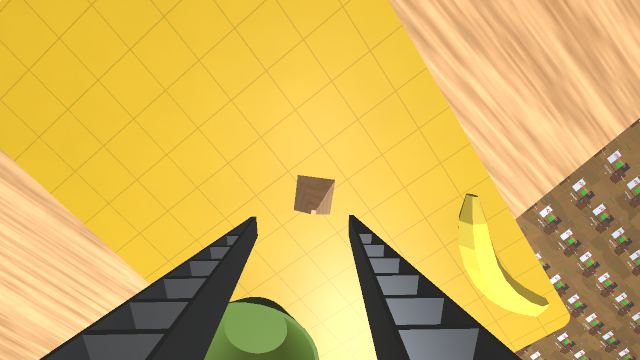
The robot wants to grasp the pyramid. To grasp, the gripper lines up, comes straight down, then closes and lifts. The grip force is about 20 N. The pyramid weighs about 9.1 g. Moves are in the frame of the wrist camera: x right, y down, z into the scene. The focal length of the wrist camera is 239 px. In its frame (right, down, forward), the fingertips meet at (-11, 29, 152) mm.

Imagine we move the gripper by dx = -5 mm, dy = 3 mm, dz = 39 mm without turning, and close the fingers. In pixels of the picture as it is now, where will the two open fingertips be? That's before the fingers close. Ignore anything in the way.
(263, 220) and (336, 219)

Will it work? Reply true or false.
false
